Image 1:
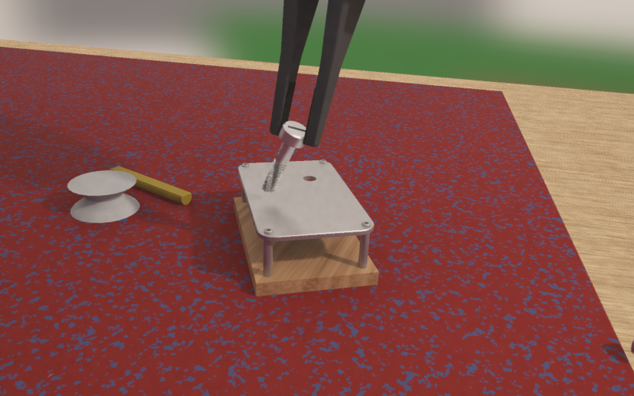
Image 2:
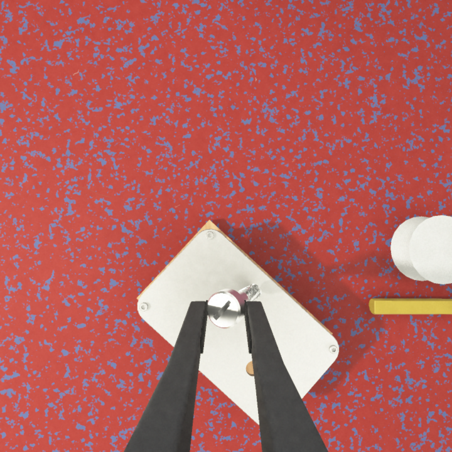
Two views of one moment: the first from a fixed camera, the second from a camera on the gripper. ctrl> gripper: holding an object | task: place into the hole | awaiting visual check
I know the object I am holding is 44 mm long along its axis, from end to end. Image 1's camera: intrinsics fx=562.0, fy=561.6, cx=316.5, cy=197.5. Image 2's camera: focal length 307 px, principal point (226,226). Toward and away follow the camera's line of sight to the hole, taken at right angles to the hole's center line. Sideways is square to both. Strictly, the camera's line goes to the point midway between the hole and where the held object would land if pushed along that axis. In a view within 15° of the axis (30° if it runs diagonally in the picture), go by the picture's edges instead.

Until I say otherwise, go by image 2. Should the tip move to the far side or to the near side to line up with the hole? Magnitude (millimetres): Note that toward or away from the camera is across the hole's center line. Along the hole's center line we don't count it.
far side, 40.6 mm

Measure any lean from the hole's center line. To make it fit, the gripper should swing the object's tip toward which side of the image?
Left

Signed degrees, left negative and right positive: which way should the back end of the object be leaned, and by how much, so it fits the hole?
+23.0°
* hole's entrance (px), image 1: (309,178)
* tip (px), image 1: (267,189)
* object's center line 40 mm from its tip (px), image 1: (293,135)
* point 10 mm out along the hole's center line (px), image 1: (310,164)
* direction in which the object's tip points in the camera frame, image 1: [-0.40, 0.72, 0.57]
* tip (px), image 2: (254,291)
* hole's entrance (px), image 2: (253,368)
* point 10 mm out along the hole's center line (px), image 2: (256,376)
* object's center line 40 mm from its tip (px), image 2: (226,307)
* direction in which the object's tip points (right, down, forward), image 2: [0.38, 0.02, 0.92]
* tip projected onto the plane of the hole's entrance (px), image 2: (252,288)
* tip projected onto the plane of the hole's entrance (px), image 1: (267,201)

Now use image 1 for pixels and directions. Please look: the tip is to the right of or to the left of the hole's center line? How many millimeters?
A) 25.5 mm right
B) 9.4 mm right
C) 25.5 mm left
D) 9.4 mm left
C

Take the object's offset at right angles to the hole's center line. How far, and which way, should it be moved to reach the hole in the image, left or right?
25.5 mm right
